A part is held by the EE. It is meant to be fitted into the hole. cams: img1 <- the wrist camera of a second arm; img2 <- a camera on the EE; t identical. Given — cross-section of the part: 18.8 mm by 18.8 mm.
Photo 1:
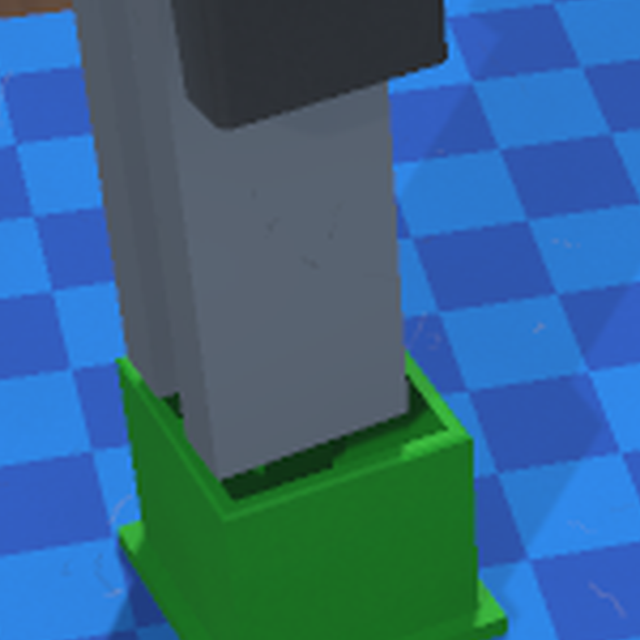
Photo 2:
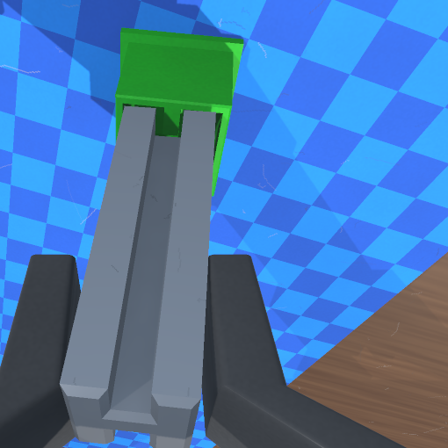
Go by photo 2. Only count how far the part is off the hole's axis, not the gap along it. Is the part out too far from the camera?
No

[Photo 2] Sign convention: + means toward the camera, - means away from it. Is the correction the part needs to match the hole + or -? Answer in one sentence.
The correction is -.

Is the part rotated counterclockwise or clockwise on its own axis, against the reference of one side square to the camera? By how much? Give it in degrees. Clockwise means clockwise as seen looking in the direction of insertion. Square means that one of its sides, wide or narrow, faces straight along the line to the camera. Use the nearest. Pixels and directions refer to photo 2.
counterclockwise, 4°
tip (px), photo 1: (267, 393)
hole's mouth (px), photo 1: (292, 395)
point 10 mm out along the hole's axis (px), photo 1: (283, 307)
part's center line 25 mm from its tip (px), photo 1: (242, 163)
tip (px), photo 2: (168, 144)
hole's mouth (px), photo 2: (168, 150)
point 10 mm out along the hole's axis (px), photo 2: (164, 179)
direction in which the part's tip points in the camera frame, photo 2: [0.12, -0.82, 0.57]
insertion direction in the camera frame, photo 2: [0.12, -0.82, 0.57]
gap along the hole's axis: 1.2 mm
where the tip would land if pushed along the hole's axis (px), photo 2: (168, 141)
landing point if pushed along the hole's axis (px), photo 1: (269, 403)

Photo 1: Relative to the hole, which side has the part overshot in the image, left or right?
Left
